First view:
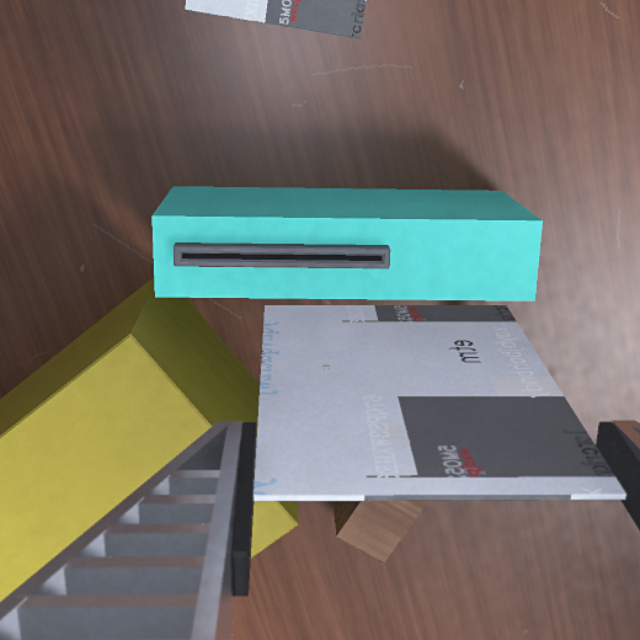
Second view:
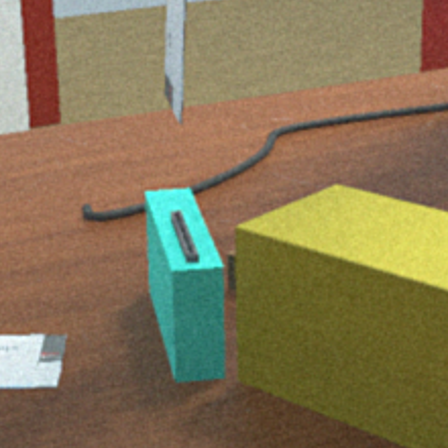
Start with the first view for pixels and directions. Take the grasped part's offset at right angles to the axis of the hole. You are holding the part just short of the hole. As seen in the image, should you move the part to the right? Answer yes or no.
No
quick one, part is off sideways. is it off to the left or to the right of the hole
to the right
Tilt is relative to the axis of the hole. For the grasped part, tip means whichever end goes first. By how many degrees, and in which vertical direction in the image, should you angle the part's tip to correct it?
4° down
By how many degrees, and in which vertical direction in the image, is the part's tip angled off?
4° up
